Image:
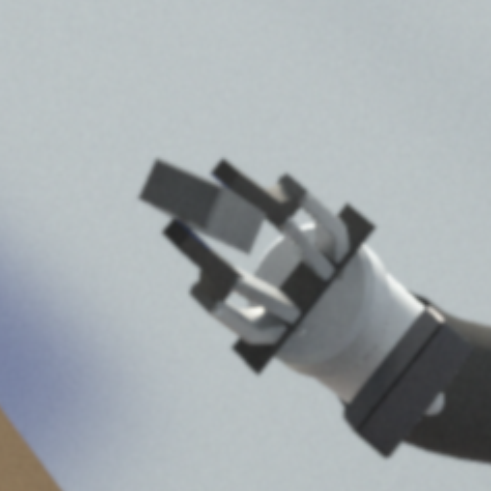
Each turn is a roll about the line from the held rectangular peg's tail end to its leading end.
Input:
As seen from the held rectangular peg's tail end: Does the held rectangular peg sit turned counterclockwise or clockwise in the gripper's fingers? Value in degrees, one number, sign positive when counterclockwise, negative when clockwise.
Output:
-17
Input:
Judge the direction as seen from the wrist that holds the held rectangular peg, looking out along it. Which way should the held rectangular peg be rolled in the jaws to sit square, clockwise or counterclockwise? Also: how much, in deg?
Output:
counterclockwise, 17 deg
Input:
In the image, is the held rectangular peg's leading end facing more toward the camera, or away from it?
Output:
toward
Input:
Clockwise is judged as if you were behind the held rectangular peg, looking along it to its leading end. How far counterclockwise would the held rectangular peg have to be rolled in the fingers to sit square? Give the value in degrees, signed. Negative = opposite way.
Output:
17
